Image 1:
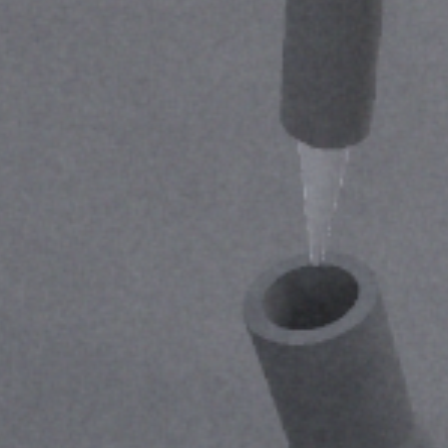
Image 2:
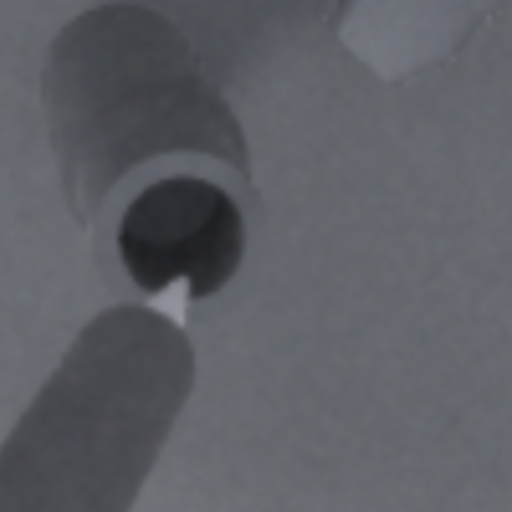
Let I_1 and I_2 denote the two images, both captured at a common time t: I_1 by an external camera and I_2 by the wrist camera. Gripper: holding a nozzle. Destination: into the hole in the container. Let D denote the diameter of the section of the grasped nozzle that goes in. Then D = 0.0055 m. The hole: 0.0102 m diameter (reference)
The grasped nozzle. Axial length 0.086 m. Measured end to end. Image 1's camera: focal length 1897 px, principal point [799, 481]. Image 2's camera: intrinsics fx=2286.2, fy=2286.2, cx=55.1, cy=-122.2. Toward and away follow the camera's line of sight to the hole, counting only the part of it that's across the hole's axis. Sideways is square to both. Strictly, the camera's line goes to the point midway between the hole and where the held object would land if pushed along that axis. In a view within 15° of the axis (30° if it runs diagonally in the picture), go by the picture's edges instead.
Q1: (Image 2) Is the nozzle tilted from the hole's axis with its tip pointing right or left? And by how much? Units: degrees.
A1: Right, 15.8°

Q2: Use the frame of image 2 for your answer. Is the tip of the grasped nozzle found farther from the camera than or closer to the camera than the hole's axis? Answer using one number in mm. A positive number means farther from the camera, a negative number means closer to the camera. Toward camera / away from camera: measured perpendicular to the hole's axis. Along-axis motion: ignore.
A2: 2.7

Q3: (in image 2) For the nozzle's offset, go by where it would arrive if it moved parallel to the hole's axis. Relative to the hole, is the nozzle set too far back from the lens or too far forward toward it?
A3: Too far back from the lens, 2.7 mm.

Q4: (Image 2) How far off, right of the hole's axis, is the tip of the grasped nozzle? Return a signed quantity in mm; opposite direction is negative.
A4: -1.2

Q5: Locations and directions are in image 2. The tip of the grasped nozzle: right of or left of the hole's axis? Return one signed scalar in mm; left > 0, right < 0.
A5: 1.2
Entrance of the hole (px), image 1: [310, 296]
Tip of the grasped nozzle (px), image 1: [316, 262]
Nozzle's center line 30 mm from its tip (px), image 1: [332, 29]
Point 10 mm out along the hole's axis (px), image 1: [287, 223]
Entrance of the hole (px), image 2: [182, 239]
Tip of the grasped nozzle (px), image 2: [183, 282]
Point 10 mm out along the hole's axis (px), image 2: [195, 272]
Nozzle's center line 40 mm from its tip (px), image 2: [67, 474]
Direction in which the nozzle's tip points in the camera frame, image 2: [0.23, -0.13, 0.96]
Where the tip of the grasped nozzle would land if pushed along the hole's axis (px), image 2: [180, 275]
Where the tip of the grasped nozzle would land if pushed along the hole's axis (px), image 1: [320, 277]
